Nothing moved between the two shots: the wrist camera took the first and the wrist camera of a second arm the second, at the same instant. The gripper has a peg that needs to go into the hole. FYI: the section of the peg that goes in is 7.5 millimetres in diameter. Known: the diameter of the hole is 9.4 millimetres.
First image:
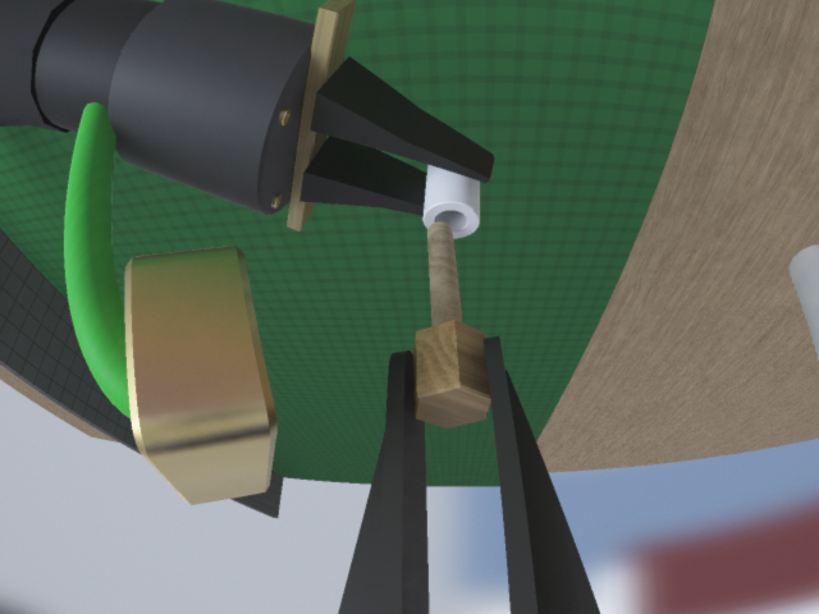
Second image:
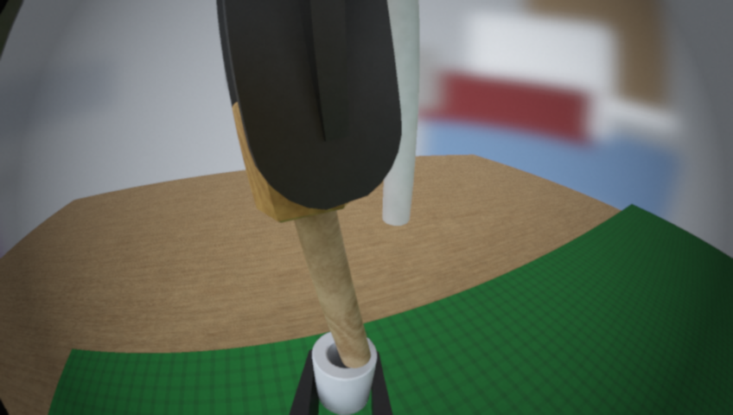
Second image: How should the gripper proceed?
Swing the peg's back end 13 degrees right, pivoting on its tip. Shift the peg 3.2 mm left and 2.5 mm to the far side. Then push it straight in.

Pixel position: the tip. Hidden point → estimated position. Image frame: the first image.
(439,230)

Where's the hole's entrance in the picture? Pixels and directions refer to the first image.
(451,221)

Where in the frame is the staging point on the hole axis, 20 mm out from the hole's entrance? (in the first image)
(448,276)

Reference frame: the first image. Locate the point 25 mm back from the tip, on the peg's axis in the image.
(444,290)

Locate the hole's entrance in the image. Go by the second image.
(344,352)

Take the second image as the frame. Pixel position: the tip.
(356,357)

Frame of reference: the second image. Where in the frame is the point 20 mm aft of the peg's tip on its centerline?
(339,302)

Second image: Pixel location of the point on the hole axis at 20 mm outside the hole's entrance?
(346,301)

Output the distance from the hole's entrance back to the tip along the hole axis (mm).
1.9 mm

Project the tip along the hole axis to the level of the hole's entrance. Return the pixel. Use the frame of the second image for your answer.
(356,361)

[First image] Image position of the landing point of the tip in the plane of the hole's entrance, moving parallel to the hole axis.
(440,225)

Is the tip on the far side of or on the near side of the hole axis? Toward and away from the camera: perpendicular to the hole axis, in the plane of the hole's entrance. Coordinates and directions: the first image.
far side

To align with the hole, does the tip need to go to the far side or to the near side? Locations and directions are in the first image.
near side
